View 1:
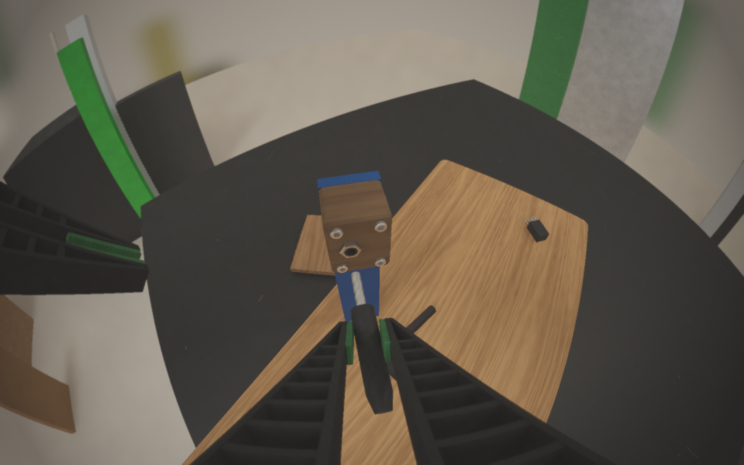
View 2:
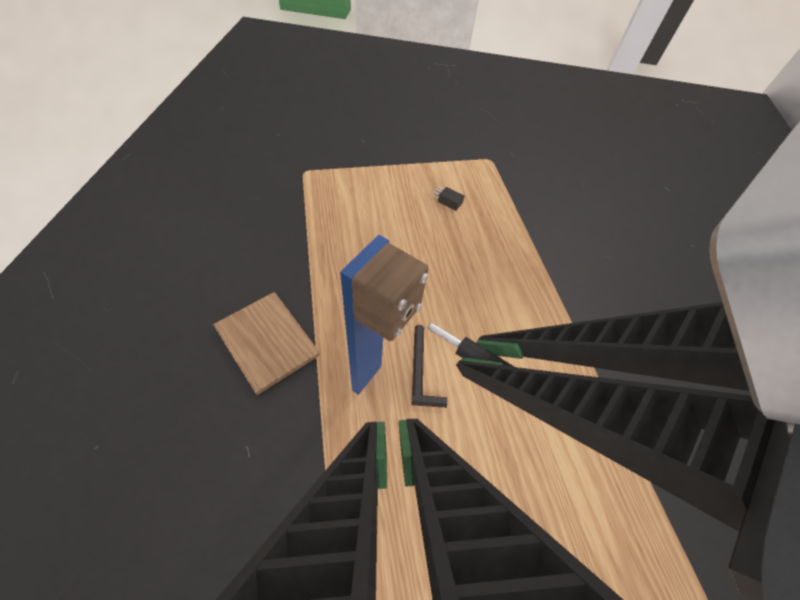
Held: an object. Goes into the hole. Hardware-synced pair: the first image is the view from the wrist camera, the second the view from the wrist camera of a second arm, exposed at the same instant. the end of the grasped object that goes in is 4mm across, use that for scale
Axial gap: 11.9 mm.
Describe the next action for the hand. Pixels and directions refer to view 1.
It's lined up and straight, so guide it straight in.
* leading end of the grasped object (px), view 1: [355, 273]
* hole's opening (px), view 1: [351, 252]
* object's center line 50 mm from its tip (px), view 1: [378, 386]
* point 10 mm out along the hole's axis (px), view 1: [354, 269]
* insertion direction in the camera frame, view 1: [-0.19, -0.74, 0.65]
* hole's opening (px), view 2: [409, 313]
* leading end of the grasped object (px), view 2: [429, 325]
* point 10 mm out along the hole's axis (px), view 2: [425, 323]
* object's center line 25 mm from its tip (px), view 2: [473, 353]
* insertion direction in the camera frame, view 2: [-0.82, -0.50, 0.27]
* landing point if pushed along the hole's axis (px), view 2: [409, 313]
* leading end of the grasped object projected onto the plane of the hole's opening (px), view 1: [351, 252]
